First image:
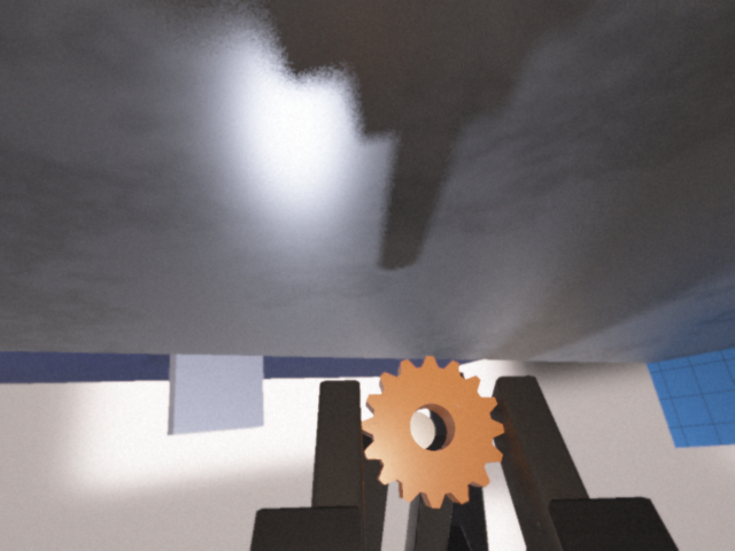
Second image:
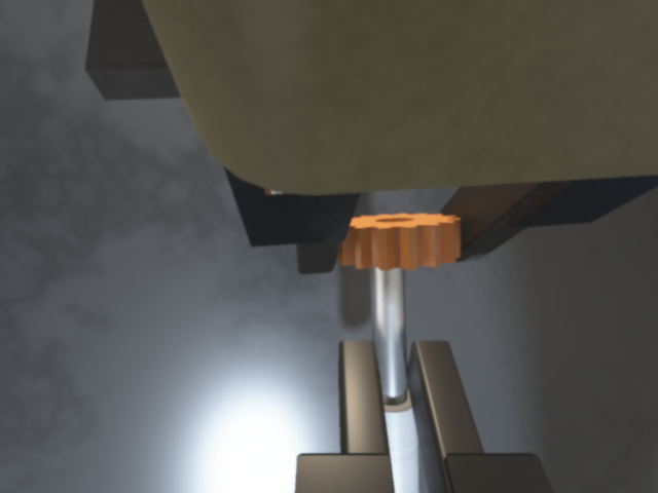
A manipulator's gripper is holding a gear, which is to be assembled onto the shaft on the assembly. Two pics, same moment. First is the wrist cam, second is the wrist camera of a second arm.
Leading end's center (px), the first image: x=426, y=430
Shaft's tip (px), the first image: x=416, y=430
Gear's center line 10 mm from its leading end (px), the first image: x=431, y=427
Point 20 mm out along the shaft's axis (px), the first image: x=426, y=422
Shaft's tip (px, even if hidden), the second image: x=386, y=261
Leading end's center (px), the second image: x=395, y=256
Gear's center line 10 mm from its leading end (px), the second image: x=394, y=225
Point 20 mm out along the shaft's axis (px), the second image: x=384, y=198
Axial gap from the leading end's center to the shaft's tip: 1.4 mm
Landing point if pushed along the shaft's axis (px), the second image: x=395, y=260
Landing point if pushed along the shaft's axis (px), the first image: x=425, y=431
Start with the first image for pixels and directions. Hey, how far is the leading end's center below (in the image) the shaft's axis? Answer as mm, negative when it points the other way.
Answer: 0.3
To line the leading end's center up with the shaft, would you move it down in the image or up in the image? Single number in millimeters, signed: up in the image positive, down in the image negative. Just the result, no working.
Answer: 0.3
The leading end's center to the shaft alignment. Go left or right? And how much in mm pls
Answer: 2.8 mm left
